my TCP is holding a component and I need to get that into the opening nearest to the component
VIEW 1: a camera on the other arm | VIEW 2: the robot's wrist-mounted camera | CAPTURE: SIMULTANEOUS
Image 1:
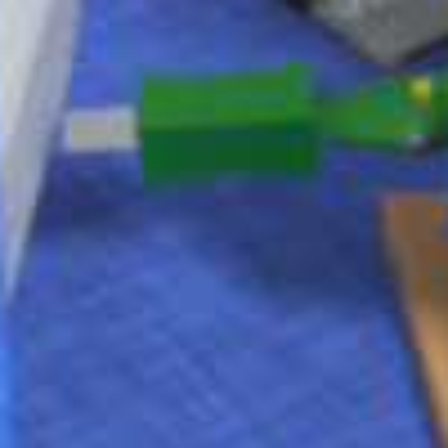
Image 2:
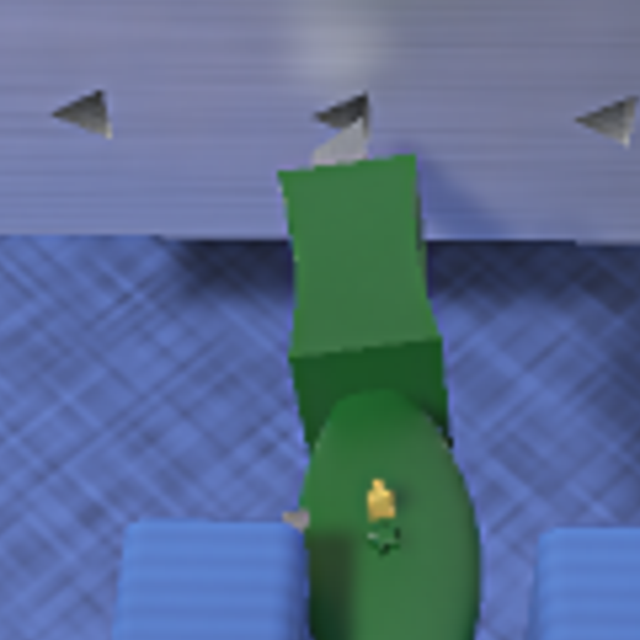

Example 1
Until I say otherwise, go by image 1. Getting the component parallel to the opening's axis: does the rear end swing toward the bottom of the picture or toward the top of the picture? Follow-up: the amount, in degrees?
Down, 14°
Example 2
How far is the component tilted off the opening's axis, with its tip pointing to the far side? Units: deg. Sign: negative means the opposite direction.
4
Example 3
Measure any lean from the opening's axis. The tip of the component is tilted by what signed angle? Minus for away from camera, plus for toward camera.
-4°
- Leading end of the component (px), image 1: (64, 134)
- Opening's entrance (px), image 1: (40, 130)
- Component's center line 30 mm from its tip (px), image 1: (385, 113)
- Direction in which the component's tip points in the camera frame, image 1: [-0.95, 0.07, 0.31]
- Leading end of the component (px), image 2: (347, 146)
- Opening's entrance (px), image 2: (349, 117)
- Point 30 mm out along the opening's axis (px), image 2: (331, 528)
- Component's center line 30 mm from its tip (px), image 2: (381, 489)
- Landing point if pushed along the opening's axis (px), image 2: (348, 118)
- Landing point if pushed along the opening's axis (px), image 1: (40, 130)
